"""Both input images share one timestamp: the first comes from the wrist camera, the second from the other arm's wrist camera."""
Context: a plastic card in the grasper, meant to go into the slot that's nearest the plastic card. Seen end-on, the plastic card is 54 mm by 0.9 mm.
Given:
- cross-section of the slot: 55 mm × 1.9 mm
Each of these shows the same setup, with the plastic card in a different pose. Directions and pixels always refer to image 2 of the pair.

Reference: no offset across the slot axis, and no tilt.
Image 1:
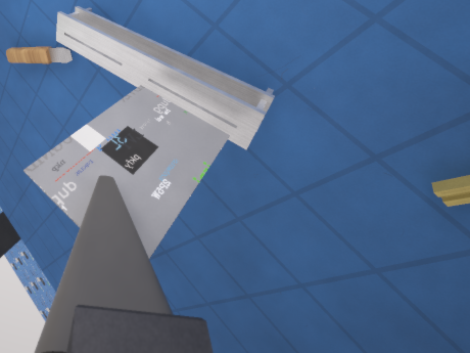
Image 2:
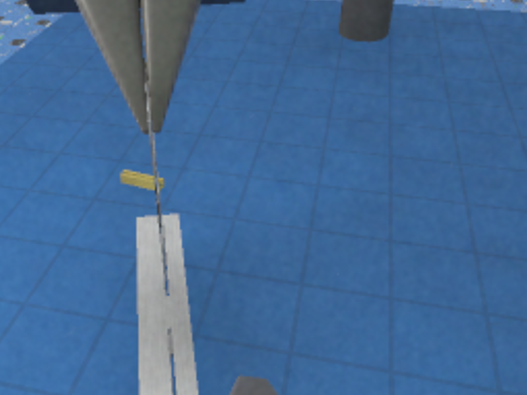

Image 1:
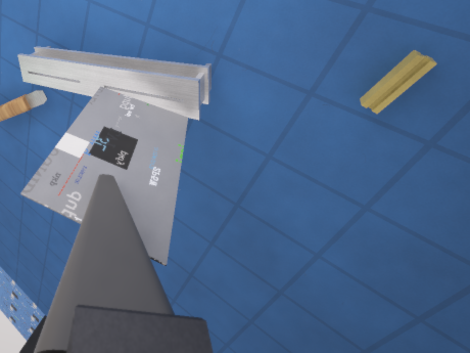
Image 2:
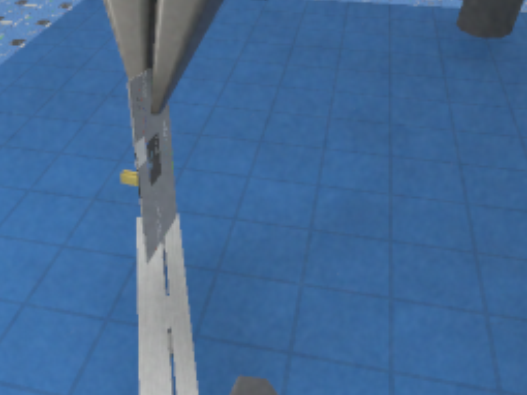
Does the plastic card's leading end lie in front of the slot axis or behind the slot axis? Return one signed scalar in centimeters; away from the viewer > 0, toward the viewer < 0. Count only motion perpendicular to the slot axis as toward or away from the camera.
0.6
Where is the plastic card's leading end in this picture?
[162, 238]
